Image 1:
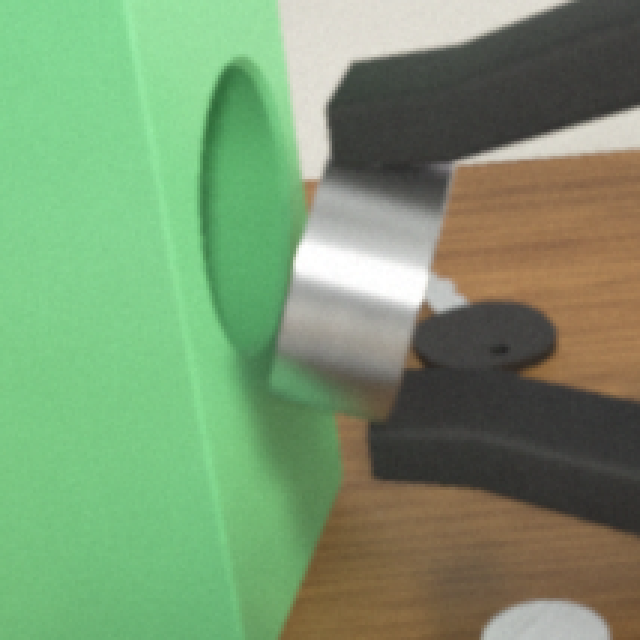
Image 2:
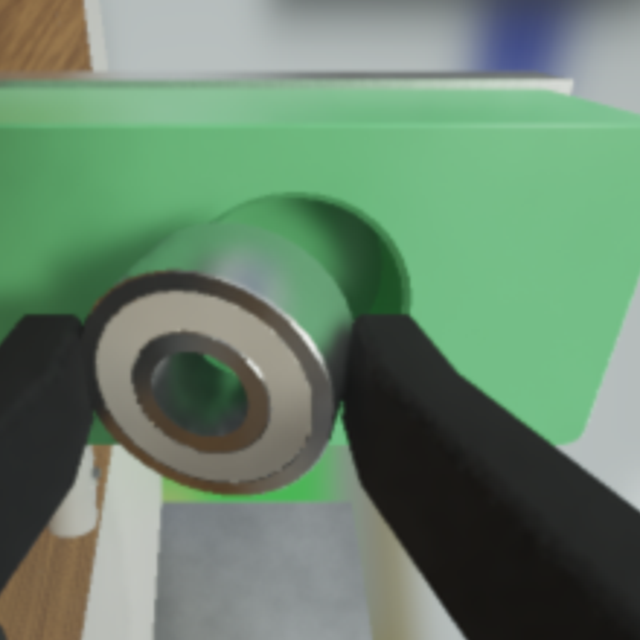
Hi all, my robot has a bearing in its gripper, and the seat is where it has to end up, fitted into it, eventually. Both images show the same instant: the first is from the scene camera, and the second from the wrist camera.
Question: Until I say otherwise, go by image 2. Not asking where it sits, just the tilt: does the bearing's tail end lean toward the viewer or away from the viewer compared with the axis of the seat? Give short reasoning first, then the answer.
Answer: Leading end at (235, 336)
10 mm back along its center line: (215, 369)
If it were straight, that would be at (237, 367)
The difference has a component of 1.5 px away from the viewer
At about 5.84 px/mm, that's 1.5 / 5.84 = 0.3 mm
Its tail end leans asin(0.3 / 10) = 2° that way, so its leading end points toward the viewer
Answer: Away

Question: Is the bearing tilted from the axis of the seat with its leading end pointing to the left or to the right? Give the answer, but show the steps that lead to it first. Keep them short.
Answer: Leading end at (235, 336)
10 mm back along its center line: (215, 369)
If it were straight, that would be at (237, 367)
The difference has a component of 22.5 px to the left
At about 6.7 px/mm, that's 22.5 / 6.7 = 3.4 mm
Its tail end leans asin(3.4 / 10) = 20° that way, so its leading end points to the right
Answer: Right
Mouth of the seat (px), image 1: (249, 207)
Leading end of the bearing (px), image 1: (304, 263)
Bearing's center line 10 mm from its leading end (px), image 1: (373, 282)
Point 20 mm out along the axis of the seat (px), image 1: (389, 205)
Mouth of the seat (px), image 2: (287, 315)
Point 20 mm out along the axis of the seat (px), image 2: (300, 374)
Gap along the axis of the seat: 6.6 mm
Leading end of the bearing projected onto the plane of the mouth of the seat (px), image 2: (234, 318)
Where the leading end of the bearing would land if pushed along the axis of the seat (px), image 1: (259, 264)

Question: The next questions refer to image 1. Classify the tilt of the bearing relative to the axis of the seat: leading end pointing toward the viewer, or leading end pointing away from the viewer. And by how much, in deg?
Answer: 12 degrees toward

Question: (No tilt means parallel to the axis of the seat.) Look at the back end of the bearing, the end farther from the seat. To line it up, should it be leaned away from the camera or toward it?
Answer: Toward it
